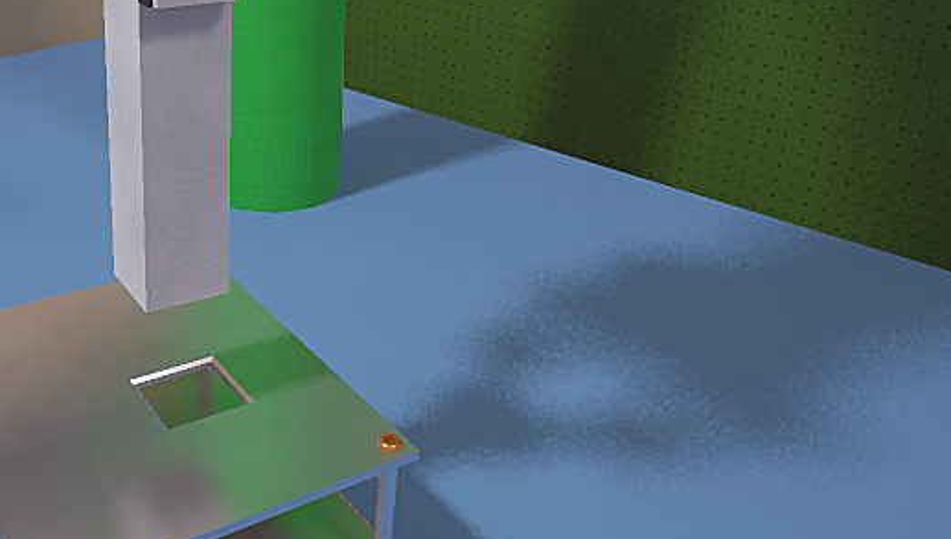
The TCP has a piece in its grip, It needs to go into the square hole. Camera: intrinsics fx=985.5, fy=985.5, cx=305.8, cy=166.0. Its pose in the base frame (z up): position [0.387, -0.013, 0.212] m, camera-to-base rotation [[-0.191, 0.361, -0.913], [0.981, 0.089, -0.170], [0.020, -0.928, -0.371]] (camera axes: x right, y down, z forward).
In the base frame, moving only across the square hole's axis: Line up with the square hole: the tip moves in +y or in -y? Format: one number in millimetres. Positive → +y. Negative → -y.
4
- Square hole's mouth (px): [191, 390]
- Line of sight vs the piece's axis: 61°
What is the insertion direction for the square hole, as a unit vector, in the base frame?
[0.00, 0.00, -1.00]
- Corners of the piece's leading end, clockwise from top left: [114, 273], [192, 256], [228, 292], [146, 313]
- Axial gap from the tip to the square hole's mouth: 35 mm
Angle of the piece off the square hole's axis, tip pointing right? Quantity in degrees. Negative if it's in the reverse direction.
-1
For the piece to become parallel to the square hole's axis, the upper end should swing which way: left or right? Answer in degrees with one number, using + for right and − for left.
-1
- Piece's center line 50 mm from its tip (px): [168, 106]
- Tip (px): [170, 283]
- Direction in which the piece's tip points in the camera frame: [-0.04, 0.93, 0.37]
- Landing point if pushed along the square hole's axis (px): [174, 391]
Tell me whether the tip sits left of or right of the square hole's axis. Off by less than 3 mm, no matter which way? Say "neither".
Left
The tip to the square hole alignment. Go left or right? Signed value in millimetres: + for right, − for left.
5
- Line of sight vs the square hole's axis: 56°
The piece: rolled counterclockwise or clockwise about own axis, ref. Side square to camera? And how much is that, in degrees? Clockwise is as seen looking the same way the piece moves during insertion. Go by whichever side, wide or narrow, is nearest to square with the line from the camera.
Counterclockwise, 23°
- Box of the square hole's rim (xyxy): [134, 358, 249, 427]
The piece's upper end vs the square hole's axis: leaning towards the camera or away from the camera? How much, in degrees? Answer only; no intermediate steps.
0°
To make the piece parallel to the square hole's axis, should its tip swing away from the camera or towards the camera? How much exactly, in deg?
0°
